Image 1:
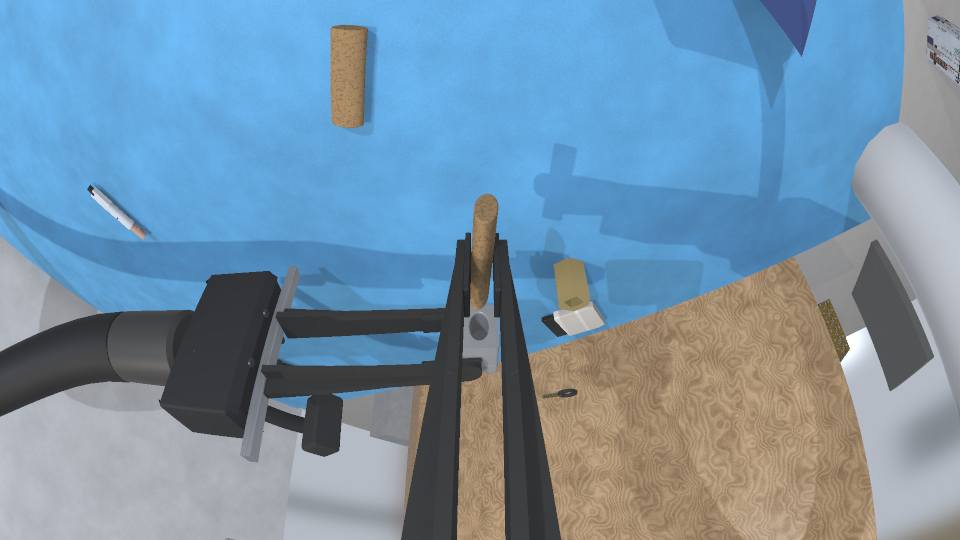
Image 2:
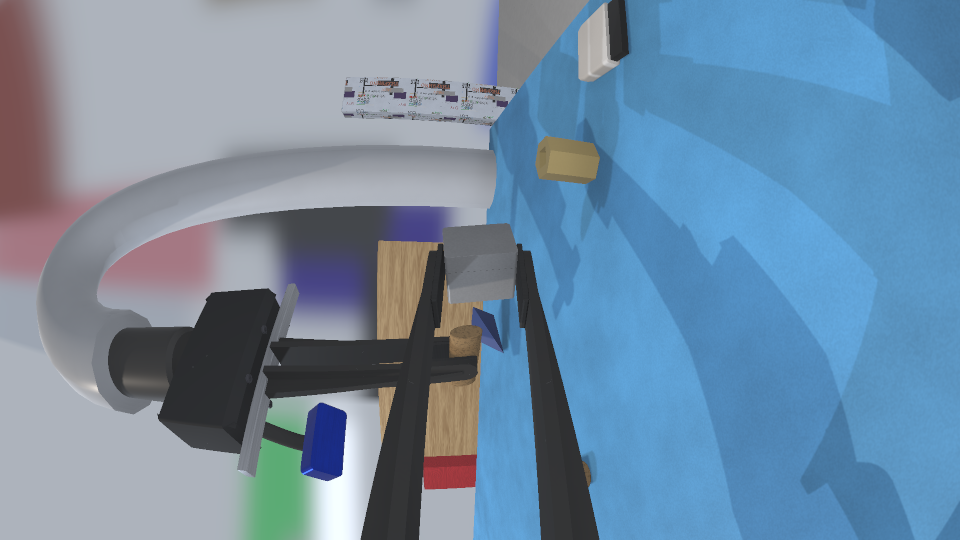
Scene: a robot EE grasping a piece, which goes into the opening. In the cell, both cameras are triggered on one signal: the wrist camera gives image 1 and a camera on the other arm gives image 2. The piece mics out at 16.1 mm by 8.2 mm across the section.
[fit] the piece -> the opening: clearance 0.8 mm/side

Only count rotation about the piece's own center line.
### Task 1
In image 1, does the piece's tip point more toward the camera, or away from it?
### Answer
Away
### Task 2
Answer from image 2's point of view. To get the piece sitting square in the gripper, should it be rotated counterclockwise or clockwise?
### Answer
Clockwise
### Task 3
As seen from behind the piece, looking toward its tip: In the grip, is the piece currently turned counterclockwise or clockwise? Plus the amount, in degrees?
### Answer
7° clockwise
